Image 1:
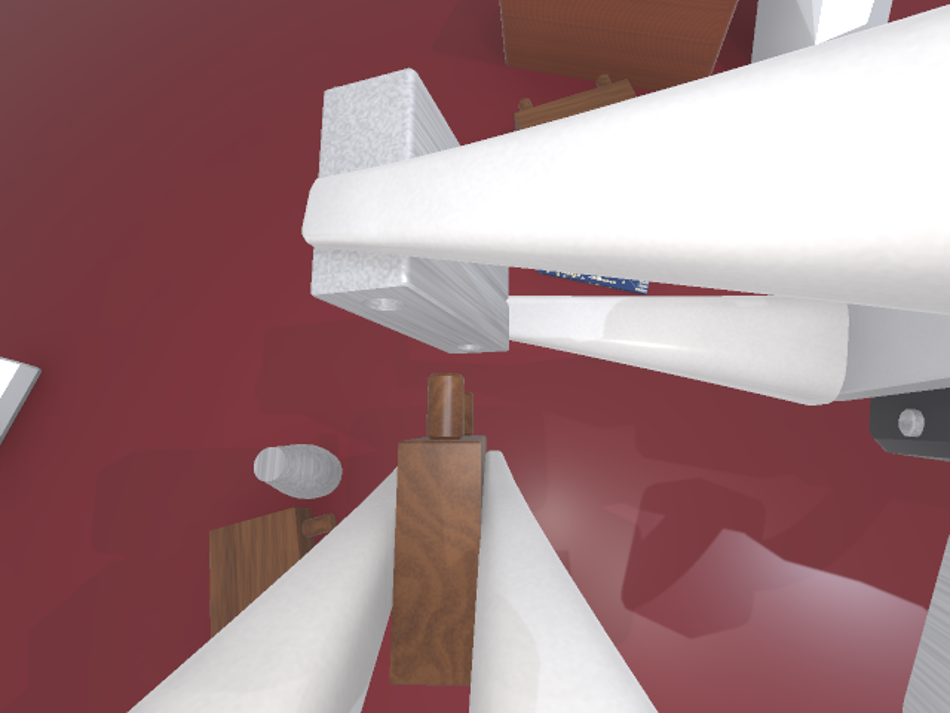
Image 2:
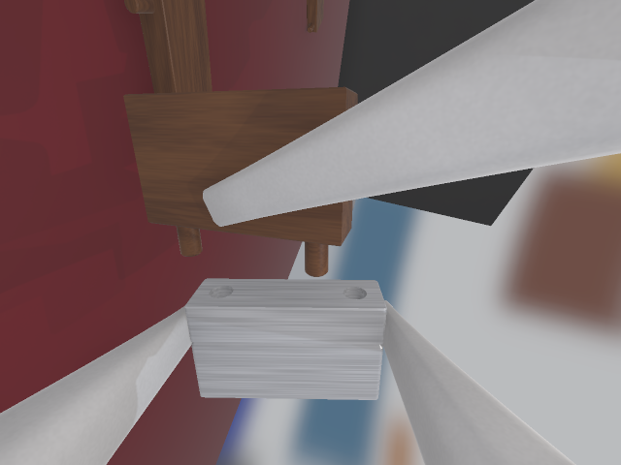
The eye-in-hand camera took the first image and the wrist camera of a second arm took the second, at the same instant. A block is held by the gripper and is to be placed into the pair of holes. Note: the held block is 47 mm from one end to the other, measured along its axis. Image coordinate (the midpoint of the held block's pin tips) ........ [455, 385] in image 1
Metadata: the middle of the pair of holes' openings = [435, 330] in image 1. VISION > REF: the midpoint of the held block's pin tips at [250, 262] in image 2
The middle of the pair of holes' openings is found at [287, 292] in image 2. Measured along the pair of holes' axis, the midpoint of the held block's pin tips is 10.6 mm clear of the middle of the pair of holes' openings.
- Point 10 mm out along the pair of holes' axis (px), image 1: [434, 377]
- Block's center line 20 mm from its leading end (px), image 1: [454, 475]
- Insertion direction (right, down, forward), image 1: [0.00, -0.99, 0.17]
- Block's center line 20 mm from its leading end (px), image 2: [244, 198]
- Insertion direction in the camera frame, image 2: [0.00, 0.94, 0.34]
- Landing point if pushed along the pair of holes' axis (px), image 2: [252, 292]
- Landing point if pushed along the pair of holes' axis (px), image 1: [455, 340]
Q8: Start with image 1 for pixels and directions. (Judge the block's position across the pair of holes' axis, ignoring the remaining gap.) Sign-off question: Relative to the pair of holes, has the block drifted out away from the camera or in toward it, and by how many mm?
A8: Out away from the camera, 10 mm
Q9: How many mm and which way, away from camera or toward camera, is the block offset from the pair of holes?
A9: 10 mm away from the camera.
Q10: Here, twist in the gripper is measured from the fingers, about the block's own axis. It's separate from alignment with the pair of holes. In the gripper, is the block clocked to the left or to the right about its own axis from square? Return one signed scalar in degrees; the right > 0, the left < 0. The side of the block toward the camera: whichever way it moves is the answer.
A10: +1
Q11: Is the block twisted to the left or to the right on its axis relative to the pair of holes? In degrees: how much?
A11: 17° right
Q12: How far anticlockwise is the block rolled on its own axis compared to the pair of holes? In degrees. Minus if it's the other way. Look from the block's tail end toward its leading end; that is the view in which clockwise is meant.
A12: -17
